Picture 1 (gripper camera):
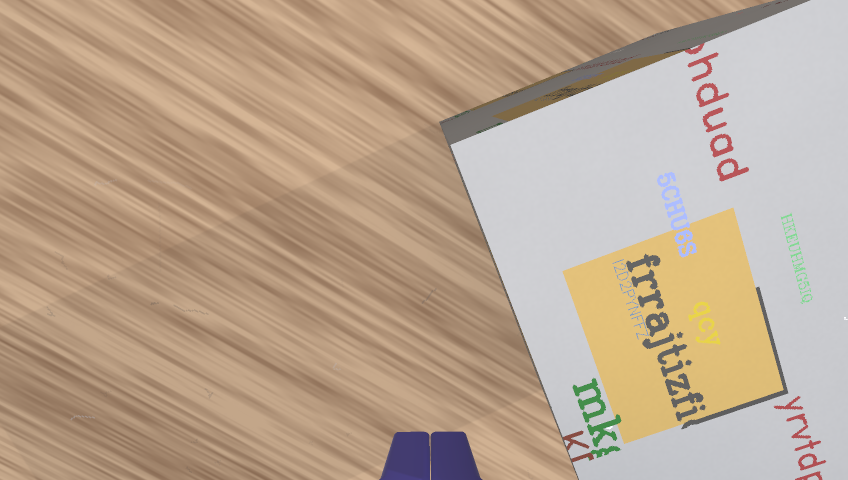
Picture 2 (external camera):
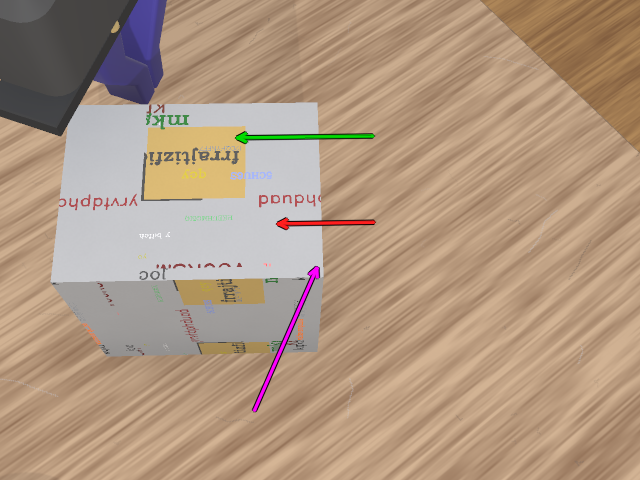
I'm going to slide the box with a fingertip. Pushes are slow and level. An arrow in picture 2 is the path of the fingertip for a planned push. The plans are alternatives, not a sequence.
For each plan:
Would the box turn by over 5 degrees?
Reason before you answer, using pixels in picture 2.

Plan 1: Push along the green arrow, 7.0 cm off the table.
Center of mass: [204, 239]
Path: [372, 136] to [237, 137]
Looking along the push, its line passes 2.6 cm right of the center of mass.
Pushing on the right turns it counterclockwise.
Answer: Yes.

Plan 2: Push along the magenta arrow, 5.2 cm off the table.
Center of mass: [204, 239]
Path: [254, 410] to [316, 268]
Looking along the push, its line passes 4.5 cm right of the center of mass.
Pushing on the right turns it counterclockwise.
Answer: Yes.
